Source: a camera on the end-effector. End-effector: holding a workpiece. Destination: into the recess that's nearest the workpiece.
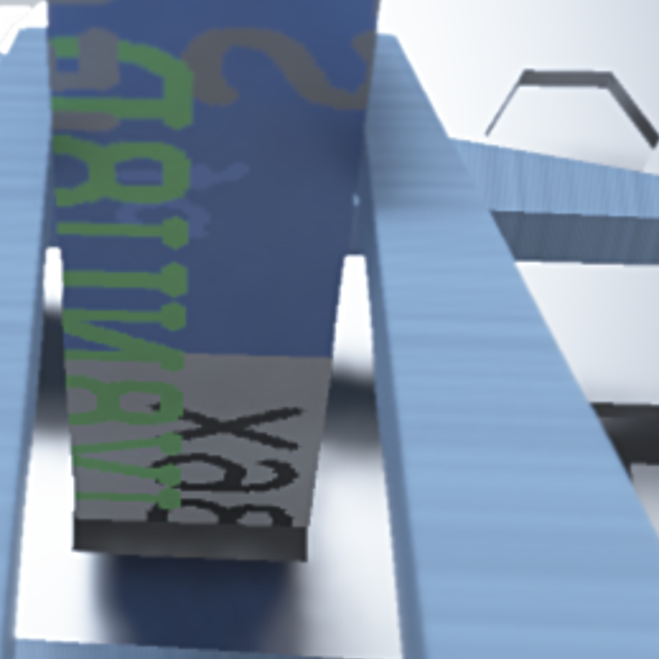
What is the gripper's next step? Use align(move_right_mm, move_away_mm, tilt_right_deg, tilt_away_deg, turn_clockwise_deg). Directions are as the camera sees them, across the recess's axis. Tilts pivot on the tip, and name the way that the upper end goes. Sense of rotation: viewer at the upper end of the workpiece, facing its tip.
align(-0.1, 0.0, 0, 0, 0)
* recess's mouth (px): (189, 478)
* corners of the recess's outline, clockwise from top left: (75, 399), (305, 406), (307, 561), (70, 552)
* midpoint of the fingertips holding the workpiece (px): (205, 64)
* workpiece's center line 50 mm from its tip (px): (202, 165)
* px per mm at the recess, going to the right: 11.7
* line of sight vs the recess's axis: 22°
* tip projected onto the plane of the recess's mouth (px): (190, 478)
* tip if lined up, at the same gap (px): (190, 450)
